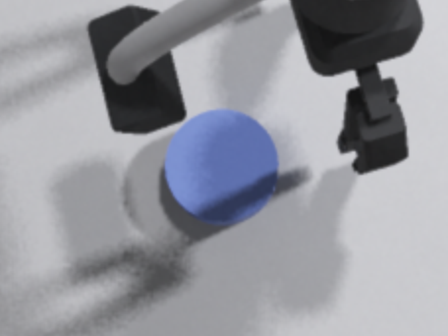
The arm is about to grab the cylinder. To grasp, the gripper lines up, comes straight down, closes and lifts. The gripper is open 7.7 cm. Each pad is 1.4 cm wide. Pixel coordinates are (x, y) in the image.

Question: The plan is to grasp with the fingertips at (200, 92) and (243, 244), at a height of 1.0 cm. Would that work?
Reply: Yes.
